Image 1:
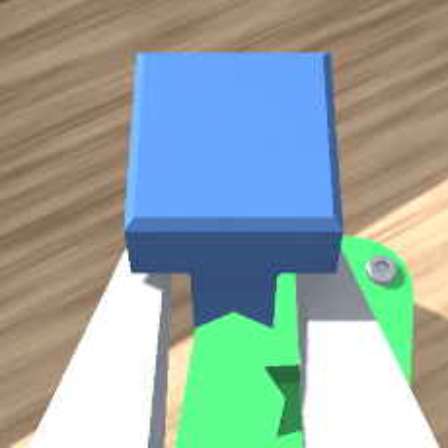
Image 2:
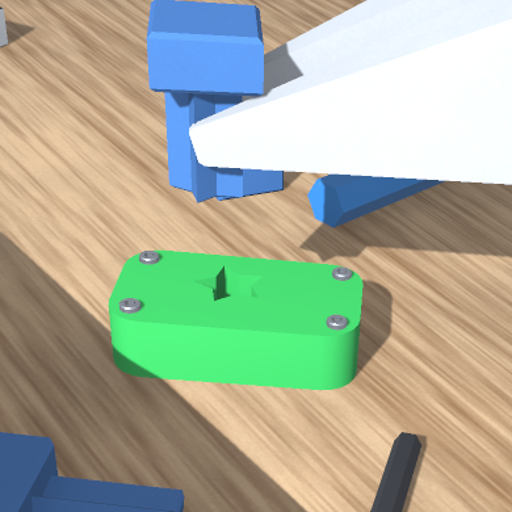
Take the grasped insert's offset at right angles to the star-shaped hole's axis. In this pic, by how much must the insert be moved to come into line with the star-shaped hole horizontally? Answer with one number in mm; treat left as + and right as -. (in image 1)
-13.2 mm
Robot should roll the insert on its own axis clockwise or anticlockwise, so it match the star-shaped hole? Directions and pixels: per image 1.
clockwise
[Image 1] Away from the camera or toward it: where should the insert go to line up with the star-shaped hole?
Toward it
